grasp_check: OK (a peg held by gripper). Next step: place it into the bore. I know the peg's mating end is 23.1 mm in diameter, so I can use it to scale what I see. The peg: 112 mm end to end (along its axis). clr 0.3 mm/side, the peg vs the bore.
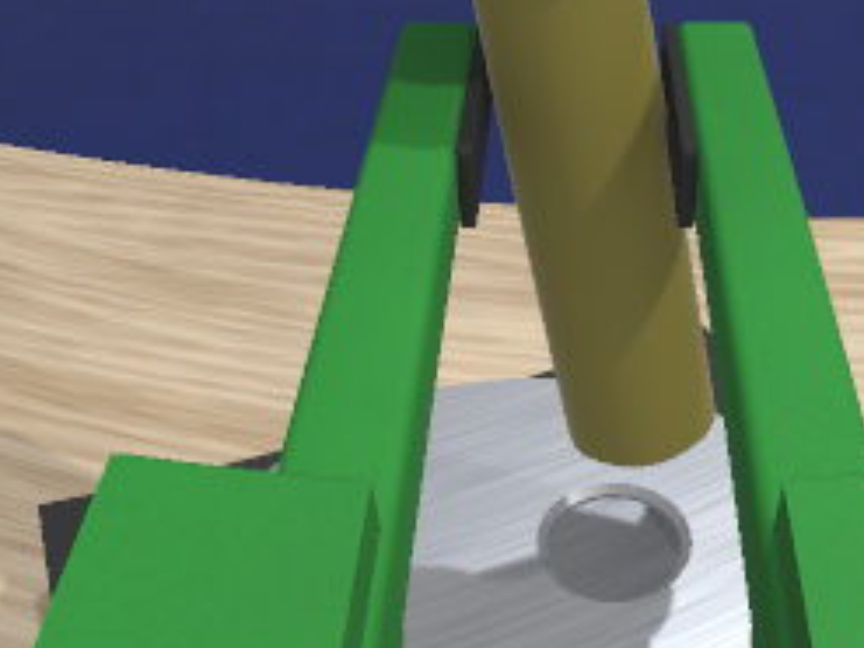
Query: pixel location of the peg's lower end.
[643, 429]
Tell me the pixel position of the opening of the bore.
[614, 540]
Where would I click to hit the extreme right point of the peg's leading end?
[704, 422]
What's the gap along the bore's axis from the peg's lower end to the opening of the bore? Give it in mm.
31 mm
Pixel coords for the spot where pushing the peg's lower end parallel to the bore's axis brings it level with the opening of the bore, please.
[636, 540]
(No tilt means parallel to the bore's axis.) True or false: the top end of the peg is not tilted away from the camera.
False
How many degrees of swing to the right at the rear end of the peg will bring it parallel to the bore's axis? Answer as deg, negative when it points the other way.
11
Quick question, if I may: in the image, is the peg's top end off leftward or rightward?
It is off 11° leftward.
